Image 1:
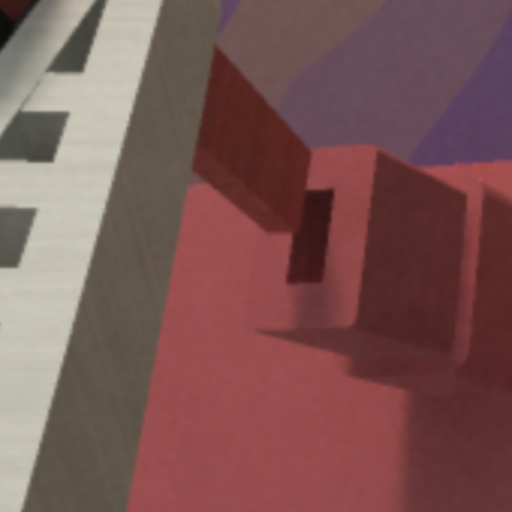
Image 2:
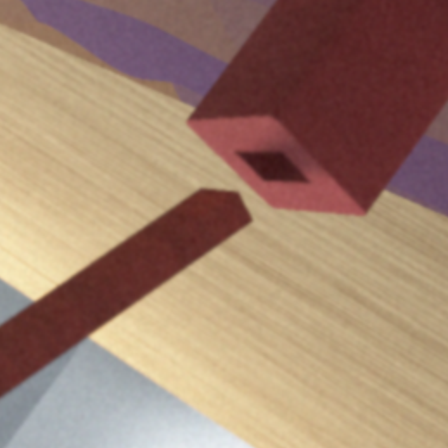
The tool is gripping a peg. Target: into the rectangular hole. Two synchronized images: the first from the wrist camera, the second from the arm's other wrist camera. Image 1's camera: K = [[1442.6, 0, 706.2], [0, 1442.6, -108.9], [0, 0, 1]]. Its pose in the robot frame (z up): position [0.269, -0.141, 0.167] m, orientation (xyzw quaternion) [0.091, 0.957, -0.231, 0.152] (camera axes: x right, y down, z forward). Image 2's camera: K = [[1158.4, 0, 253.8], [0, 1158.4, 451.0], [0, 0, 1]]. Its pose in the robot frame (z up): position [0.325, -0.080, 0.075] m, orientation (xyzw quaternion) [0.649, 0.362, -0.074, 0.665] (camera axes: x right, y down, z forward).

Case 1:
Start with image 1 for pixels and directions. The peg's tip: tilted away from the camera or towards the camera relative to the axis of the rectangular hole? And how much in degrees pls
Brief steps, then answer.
If it were straight, the peg would be seen about 38° from end-on
It's seen about 22° from end-on
Its back end leans 38 - 22 = 16° towards the camera, so its tip points away from the camera
=> 16° away

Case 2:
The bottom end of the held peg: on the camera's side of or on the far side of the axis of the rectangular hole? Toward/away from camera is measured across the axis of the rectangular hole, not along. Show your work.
Image 1: tip at (289, 191), rectangular hole at (310, 235)
Image 2: tip at (226, 203), rectangular hole at (272, 166)
Let g be the gap along the axis, d the offset away from image 1's camera, and s the offset downward in image 1
s ≈ -3.2 mm
In image 1 it looks 3.6 mm out along the axis: 0.6 g + 0.8 d + 0.01 s = 3.6
In image 2 it looks 5.4 mm out along the axis: 0.95 g + 0.21 d - 0.22 s = 5.4
Solving: g = 4.7 mm, d = 1.0 mm
=> far side
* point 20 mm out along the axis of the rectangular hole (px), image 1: (186, 189)
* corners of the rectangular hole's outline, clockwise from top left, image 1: (299, 191), (335, 188), (322, 282), (285, 284)
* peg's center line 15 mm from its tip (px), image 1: (245, 148)
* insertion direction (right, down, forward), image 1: [0.33, 0.41, 0.85]
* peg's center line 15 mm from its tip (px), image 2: (102, 289)
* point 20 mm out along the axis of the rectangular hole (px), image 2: (147, 336)
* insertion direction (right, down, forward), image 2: [0.58, -0.81, 0.10]
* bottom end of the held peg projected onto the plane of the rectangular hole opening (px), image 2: (254, 166)
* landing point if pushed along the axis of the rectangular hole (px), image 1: (315, 202)

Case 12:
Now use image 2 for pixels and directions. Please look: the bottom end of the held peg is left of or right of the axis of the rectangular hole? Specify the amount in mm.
1.4 mm left

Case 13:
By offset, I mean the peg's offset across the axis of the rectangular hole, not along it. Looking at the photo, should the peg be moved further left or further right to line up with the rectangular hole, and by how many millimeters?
Further right, 1.4 mm

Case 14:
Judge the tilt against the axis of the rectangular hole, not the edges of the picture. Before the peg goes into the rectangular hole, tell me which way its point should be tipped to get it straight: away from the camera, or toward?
Toward

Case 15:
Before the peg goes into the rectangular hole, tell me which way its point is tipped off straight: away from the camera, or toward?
Away

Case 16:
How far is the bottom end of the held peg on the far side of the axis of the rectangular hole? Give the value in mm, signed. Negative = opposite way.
3.1
